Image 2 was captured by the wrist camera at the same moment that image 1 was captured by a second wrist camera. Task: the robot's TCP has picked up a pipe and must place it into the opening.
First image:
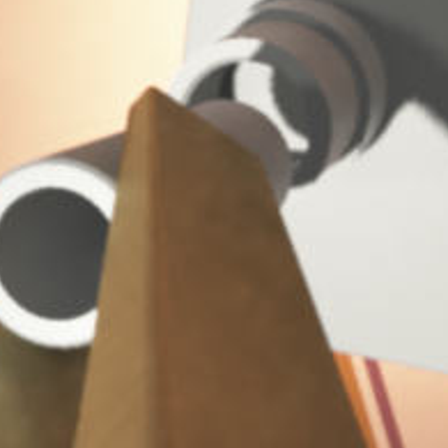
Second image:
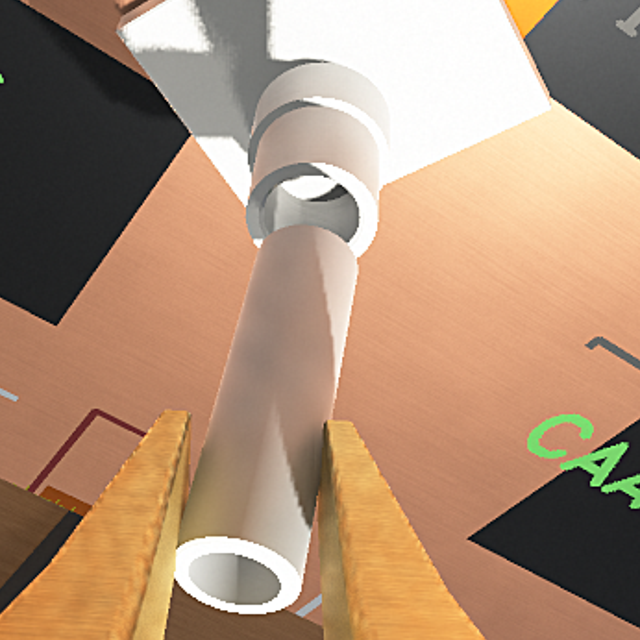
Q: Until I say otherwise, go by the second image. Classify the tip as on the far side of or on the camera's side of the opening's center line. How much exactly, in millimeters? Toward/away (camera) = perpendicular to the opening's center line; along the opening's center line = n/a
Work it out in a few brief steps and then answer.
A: The second image: tip at (306, 265), opening at (311, 219)
The first image: tip at (225, 168), opening at (244, 127)
Let g be the gap along the axis, d the offset away from the second image's camera, and s the offset to the right in the second image
s ≈ 0.2 mm
In the second image it looks 8.7 mm out along the axis: 0.59 g + 0.81 d = 8.7
In the first image it looks 3.0 mm across the axis (down is positive): -0.99 d + 0.15 s = 3.0
Solving: g = 18.9 mm, d = -3.0 mm
Final answer: camera's side, 3.0 mm
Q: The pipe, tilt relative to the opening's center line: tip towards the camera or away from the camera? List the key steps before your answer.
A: If it were straight, the pipe would be seen about 38° from end-on
It's seen about 41° from end-on
Its back end leans 41 - 38 = 3° away from the camera, so its tip points towards the camera
Final answer: towards
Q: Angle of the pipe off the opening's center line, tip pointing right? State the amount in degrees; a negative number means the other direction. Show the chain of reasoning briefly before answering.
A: Tip at (306, 265)
50 mm back along its center line: (259, 471)
If it were straight, that would be at (283, 464)
The difference has a component of 23.3 px left
At about 6.38 px/mm, that's 23.3 / 6.38 = 3.7 mm
Its back end leans asin(3.7 / 50) = 4° that way, so its tip points right
Final answer: 4
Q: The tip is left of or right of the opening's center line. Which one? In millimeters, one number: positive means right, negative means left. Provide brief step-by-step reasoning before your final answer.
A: Tip at (306, 265), opening at (311, 219)
Gap along the axis ≈ 19.0 mm
Pushed straight in, it lands at (313, 207)
Its miss has a component of 1.0 px right
Scale that way ≈ 4.92 px/mm
Offset = 1.0 / 4.92 = 0.2 mm
Final answer: 0.2
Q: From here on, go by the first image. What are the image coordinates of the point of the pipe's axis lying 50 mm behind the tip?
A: (116, 223)
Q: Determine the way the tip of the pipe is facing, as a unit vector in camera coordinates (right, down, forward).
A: [0.27, -0.14, 0.95]
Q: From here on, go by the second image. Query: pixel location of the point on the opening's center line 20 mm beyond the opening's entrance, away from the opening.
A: (303, 281)
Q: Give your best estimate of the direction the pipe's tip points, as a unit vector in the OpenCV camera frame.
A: [0.19, -0.72, 0.66]
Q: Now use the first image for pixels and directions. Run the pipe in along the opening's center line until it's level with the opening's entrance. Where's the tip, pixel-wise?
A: (257, 142)
